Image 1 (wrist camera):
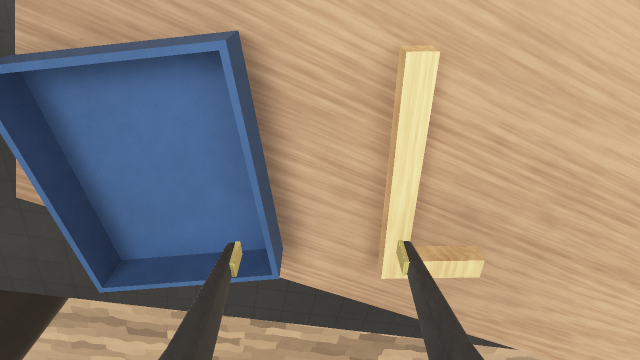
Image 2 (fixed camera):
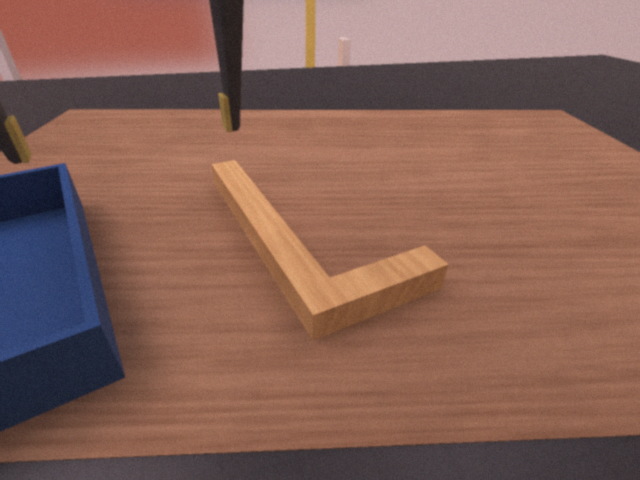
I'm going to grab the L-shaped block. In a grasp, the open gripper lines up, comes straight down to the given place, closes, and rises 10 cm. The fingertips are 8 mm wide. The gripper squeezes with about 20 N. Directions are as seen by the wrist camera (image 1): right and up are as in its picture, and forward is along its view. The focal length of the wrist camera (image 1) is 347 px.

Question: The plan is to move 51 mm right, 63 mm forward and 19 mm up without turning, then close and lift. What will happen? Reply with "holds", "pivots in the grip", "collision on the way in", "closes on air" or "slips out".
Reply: holds

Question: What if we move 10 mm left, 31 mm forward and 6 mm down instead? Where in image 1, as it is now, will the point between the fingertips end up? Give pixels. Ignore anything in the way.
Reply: [302, 247]

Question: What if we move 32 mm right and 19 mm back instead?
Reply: [393, 255]
